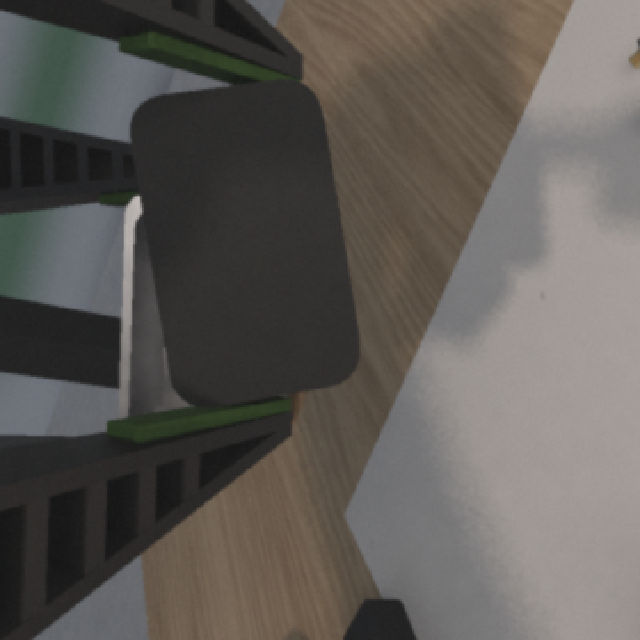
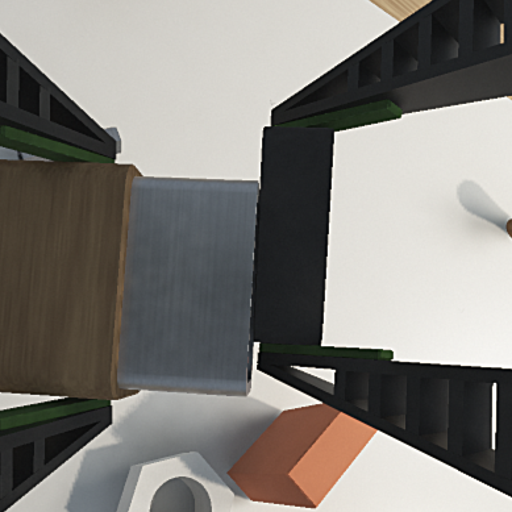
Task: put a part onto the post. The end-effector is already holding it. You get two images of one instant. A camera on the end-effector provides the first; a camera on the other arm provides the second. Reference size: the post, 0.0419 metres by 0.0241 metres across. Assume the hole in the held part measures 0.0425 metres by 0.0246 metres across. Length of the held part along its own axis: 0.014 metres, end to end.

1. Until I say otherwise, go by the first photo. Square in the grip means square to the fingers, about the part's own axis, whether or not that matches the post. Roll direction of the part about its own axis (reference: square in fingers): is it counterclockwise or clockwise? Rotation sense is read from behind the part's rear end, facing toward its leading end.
counterclockwise
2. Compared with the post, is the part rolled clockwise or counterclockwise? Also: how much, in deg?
counterclockwise, 10.9°
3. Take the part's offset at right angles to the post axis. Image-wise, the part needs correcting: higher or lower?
Lower
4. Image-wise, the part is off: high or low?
High
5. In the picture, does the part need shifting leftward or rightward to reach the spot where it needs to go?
It needs shifting leftward.
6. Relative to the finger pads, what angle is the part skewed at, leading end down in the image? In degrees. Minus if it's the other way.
0.0
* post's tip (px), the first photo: (200, 326)
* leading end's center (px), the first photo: (258, 244)
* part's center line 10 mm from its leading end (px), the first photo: (250, 243)
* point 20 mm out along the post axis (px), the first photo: (172, 338)
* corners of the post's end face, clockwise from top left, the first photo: (125, 192), (281, 198), (272, 458), (117, 458)
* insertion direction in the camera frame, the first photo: [-0.12, 0.00, 0.99]
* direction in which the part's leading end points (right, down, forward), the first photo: [-0.11, 0.00, 0.99]
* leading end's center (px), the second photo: (260, 235)
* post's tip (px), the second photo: (254, 291)
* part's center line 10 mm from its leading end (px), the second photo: (305, 237)
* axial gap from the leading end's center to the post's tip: 0.2 mm
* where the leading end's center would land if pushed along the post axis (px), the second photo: (259, 235)
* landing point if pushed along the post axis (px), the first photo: (259, 244)
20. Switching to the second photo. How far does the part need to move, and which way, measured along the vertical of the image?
12.0 mm toward the bottom
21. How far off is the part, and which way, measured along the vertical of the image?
12.0 mm toward the top
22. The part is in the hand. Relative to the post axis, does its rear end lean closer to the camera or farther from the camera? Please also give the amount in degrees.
closer, 0.3°
